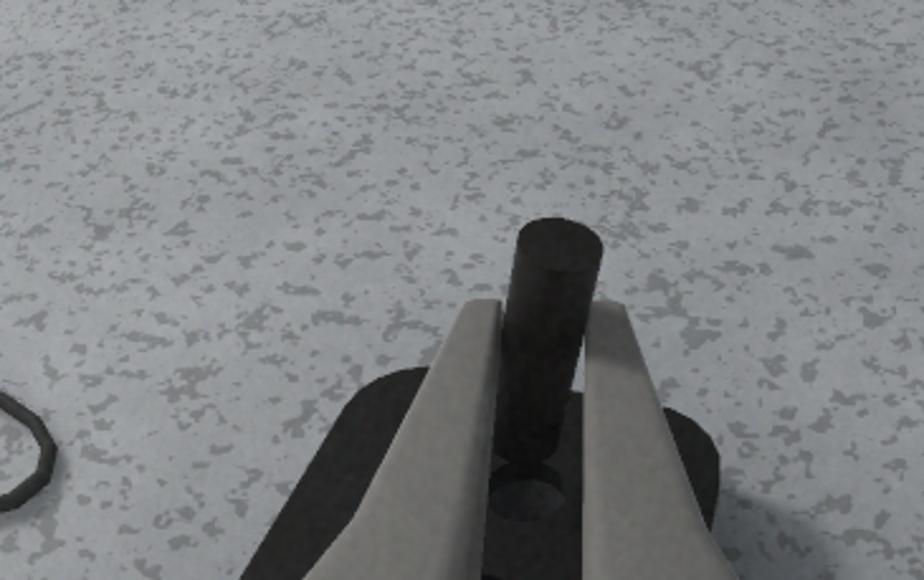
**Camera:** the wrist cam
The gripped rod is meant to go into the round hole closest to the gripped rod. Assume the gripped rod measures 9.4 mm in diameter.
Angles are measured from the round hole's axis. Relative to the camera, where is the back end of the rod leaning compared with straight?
Toward the camera
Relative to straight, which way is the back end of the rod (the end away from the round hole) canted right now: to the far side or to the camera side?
Camera side
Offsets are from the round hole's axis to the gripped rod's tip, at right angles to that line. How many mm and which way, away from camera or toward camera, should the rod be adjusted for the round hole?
2.3 mm toward the camera.
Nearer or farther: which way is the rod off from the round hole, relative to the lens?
Farther
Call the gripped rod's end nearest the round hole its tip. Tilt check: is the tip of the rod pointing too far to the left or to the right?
left
